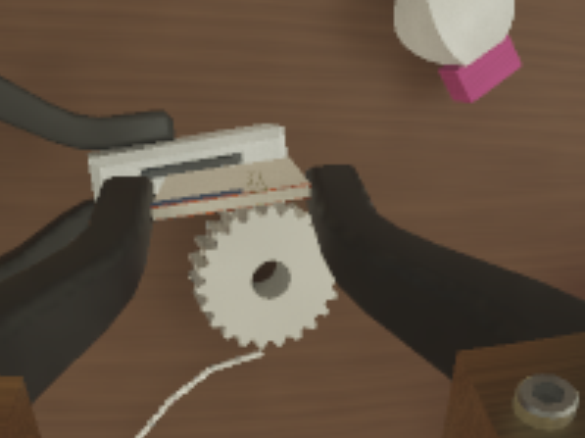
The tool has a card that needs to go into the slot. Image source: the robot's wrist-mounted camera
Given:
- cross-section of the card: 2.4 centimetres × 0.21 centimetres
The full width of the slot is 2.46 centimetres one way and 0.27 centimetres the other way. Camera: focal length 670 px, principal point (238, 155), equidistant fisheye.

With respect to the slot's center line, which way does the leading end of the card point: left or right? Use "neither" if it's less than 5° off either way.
Right
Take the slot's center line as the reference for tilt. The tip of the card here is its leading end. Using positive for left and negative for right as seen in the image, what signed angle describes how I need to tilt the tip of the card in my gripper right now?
12.2°
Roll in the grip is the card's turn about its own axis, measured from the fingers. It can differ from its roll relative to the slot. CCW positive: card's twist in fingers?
+5.4°
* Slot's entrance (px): (192, 166)
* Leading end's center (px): (228, 171)
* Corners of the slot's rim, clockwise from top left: (140, 169), (242, 152), (243, 163), (142, 180)
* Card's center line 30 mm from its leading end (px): (230, 200)
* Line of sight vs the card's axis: 8.4°
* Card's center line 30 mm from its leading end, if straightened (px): (272, 196)
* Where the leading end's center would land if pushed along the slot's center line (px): (202, 155)
